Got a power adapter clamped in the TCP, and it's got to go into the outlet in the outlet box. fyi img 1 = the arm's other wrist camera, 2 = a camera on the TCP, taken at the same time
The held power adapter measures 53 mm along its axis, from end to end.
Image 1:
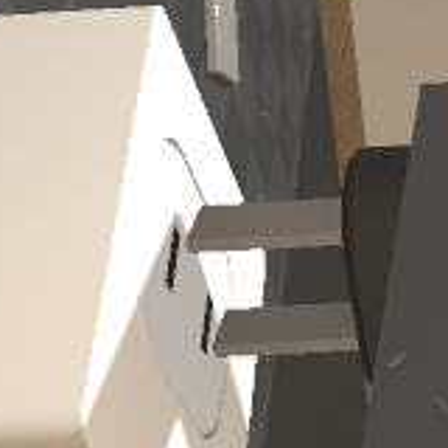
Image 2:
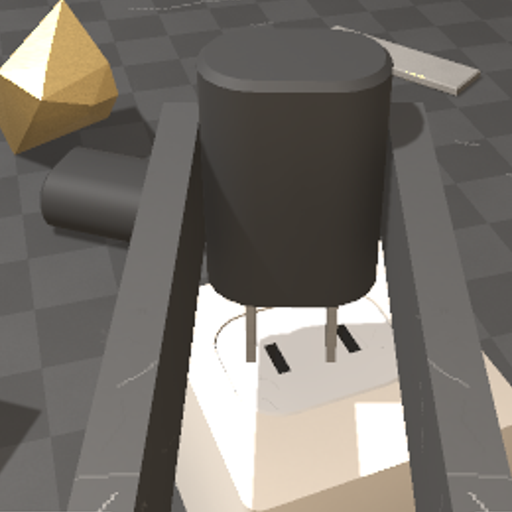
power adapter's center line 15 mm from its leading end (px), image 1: (353, 274)
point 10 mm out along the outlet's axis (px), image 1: (285, 287)
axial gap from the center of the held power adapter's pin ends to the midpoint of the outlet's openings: 3 mm
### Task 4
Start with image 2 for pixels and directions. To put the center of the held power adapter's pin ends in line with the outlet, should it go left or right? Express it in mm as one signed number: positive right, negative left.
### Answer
4
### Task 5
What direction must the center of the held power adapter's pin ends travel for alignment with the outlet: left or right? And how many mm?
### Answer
right, 4 mm
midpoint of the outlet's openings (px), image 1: (190, 292)
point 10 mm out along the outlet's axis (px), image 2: (313, 303)
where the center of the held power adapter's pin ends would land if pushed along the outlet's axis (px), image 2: (290, 363)
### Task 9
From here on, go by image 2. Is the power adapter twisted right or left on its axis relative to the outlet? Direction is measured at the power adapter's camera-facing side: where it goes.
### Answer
left
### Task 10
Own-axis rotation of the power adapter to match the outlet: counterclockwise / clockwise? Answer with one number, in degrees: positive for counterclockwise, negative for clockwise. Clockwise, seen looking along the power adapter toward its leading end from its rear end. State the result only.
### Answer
23
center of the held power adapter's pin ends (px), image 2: (290, 349)
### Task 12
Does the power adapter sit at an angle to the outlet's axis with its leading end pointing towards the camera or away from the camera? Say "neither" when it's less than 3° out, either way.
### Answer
neither
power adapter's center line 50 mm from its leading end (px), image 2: (294, 75)
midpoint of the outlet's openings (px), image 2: (312, 348)
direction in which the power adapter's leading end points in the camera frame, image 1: [-1.00, 0.06, 0.04]
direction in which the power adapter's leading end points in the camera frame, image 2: [-0.01, 0.83, 0.56]
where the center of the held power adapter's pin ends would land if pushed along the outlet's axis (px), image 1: (175, 284)
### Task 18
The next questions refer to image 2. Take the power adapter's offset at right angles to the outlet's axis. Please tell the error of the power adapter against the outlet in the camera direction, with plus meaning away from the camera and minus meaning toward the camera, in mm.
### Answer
-4 mm
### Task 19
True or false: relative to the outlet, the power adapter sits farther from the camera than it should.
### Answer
False
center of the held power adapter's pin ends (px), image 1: (205, 282)
